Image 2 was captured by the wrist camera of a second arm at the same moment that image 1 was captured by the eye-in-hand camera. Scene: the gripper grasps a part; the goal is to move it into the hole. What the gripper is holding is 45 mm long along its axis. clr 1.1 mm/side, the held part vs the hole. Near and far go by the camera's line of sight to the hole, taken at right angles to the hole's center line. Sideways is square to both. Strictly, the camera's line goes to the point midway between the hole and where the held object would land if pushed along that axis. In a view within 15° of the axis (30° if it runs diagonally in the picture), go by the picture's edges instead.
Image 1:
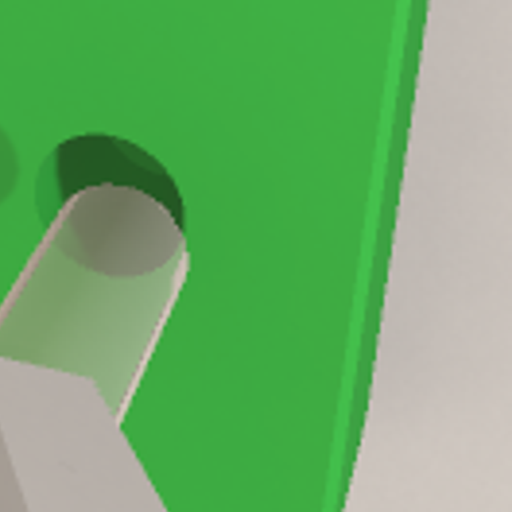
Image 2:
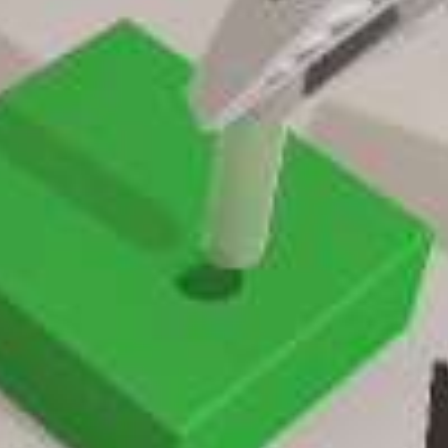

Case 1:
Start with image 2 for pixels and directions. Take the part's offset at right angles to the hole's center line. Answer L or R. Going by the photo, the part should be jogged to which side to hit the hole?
L
